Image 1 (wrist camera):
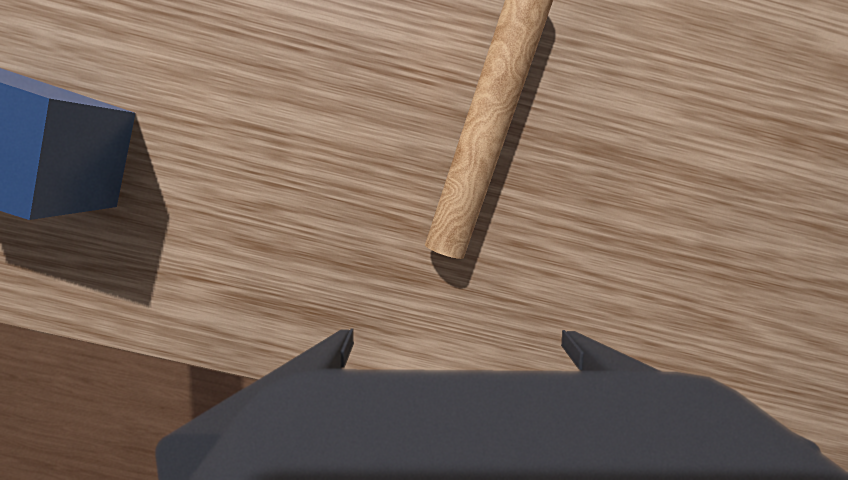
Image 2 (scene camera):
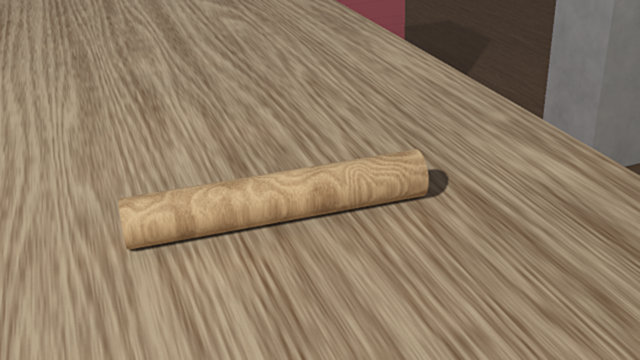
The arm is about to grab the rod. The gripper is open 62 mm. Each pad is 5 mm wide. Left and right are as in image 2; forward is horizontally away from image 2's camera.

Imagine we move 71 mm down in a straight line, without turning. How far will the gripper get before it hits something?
All the way
